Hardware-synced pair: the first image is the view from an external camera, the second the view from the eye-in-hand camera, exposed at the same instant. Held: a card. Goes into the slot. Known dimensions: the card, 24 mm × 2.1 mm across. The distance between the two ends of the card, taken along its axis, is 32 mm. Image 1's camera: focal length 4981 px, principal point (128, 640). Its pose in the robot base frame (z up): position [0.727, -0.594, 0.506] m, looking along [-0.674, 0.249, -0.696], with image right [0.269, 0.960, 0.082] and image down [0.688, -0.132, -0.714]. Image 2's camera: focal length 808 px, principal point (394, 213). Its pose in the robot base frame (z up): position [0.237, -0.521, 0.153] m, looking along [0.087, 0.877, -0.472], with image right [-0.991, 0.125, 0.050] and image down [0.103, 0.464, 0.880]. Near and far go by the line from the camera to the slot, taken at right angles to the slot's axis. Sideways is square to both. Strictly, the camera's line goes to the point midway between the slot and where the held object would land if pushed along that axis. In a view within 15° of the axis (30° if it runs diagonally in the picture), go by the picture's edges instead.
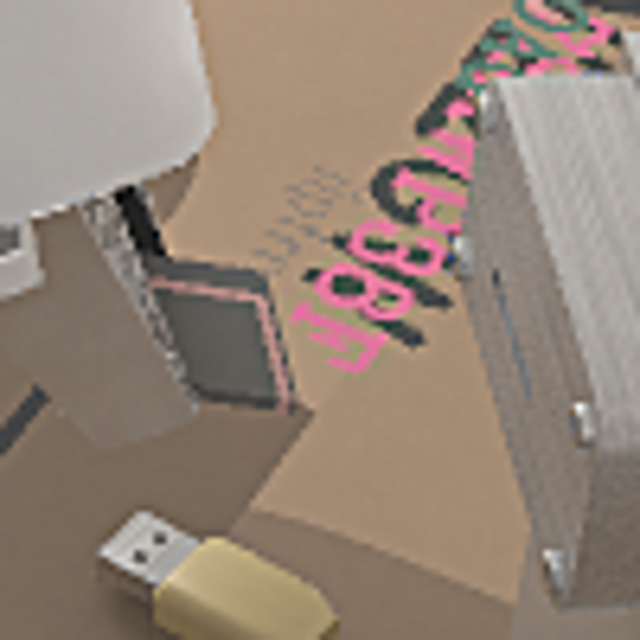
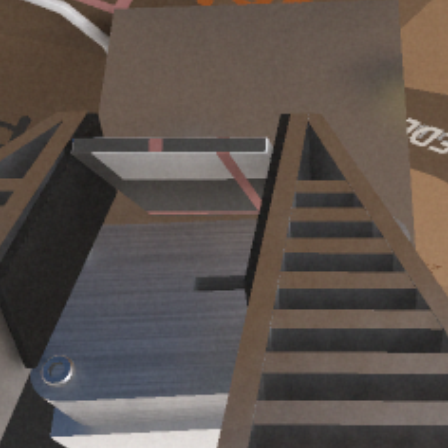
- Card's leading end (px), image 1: (279, 341)
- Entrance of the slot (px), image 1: (512, 335)
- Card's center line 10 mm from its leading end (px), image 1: (207, 331)
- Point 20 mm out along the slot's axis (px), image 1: (361, 339)
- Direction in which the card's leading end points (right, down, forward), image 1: [0.93, 0.12, 0.35]
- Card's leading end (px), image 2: (226, 208)
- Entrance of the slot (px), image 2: (258, 281)
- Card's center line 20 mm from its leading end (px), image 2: (194, 173)
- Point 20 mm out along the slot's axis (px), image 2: (241, 235)
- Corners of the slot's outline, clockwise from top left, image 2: (194, 277), (322, 271), (322, 286), (193, 291)
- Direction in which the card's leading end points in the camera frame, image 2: [0.02, 0.24, 0.97]
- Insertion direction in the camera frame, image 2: [-0.01, 0.47, 0.88]
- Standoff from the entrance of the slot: 31 mm
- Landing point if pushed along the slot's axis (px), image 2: (254, 285)
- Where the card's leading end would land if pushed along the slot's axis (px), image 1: (514, 334)
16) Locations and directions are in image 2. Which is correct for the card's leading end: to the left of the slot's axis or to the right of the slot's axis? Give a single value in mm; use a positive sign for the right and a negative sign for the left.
-1
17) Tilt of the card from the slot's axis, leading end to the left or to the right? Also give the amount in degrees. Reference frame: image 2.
7 deg right
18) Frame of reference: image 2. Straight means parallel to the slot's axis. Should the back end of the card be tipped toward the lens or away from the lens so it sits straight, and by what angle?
Away from the lens, 13°
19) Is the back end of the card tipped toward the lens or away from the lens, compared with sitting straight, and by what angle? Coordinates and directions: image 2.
Toward the lens, 13°
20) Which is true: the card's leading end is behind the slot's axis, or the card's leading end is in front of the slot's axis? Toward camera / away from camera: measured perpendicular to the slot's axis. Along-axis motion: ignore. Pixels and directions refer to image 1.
In front
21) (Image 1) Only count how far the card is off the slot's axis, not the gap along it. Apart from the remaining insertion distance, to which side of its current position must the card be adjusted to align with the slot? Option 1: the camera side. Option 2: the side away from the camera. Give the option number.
2
